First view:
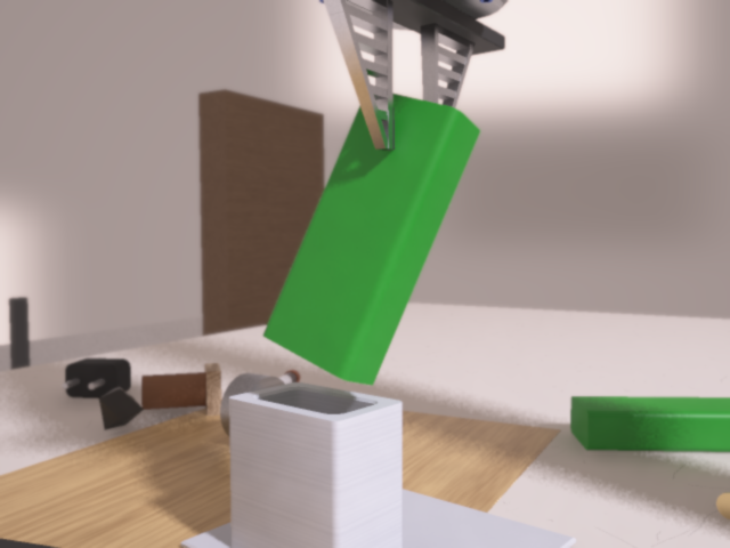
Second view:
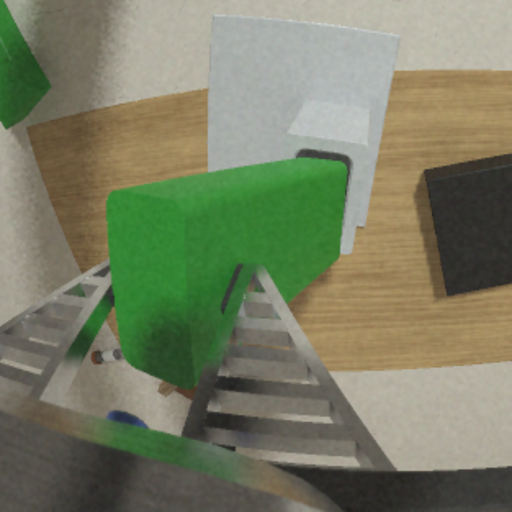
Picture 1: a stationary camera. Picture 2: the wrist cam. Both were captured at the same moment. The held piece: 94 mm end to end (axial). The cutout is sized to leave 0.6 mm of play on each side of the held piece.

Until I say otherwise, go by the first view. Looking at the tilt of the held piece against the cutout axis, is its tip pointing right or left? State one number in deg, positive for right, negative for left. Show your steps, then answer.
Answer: Tip at [317, 359]
50 mm back along its center line: [373, 227]
If it were straight, that would be at [316, 215]
The difference has a component of 57.3 px right
At about 2.89 px/mm, that's 57.3 / 2.89 = 19.8 mm
Its back end leans asin(19.8 / 50) = 23° that way, so its tip points left
=> -23
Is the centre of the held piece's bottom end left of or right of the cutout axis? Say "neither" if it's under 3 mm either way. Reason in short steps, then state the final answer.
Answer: Tip at [317, 359], cutout at [314, 399]
Gap along the axis ≈ 14.4 mm
Pushed straight in, it lands at [317, 400]
Its miss has a component of 3.4 px right
Scale that way ≈ 2.86 px/mm
Offset = 3.4 / 2.86 = 1.2 mm
=> neither
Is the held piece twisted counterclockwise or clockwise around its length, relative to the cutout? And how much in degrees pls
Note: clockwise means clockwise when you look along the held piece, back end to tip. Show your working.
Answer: Across its tip, its midline runs from [277, 338] to [360, 383]
Matched to the cutout, that would run from [280, 339] to [357, 382]
So it's rolled about 6° counterclockwise
=> counterclockwise, 6°
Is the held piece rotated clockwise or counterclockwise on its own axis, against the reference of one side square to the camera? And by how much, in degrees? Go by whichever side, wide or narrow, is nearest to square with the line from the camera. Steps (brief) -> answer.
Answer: Across its tip, its midline runs from [277, 338] to [360, 383]
Square to the camera, that would run from [264, 337] to [369, 382]
So it's rolled about 35° clockwise
=> clockwise, 35°
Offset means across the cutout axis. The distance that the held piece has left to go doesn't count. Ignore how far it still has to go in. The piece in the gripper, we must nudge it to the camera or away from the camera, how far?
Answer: Away from the camera, 2.2 mm.
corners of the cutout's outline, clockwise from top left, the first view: [250, 396], [296, 386], [380, 402], [335, 415]
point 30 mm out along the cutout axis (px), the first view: [313, 314]
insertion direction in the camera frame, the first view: [0.00, 1.00, 0.05]
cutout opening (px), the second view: [318, 198]
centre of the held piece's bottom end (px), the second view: [317, 210]
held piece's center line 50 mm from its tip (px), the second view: [253, 240]
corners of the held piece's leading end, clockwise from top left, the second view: [295, 156], [348, 162], [339, 263], [289, 254]
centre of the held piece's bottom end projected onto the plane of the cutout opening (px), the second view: [321, 193]
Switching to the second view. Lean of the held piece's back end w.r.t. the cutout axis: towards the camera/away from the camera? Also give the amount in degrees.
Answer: towards, 15°
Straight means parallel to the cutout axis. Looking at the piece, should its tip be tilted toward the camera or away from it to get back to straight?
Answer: toward
